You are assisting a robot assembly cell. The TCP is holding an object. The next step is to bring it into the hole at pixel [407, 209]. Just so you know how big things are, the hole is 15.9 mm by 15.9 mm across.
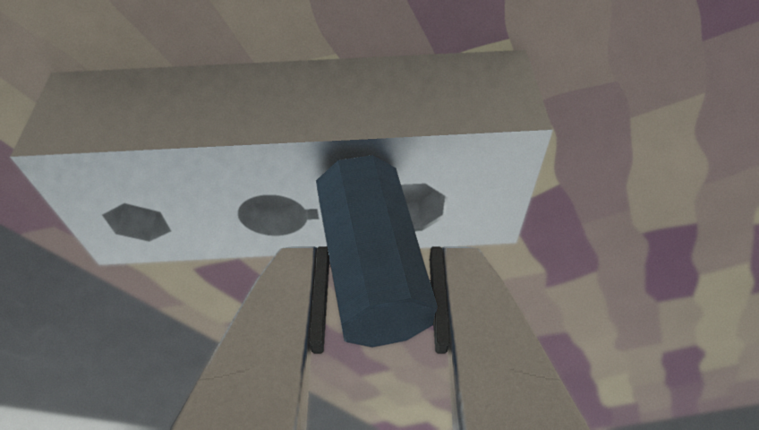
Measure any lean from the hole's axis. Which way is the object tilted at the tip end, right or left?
Left

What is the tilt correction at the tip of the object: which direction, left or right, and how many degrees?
Right, 9°

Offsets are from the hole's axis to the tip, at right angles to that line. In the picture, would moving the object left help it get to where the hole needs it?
No

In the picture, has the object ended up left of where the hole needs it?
Yes

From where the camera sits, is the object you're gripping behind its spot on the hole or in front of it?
In front

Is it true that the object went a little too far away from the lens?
No
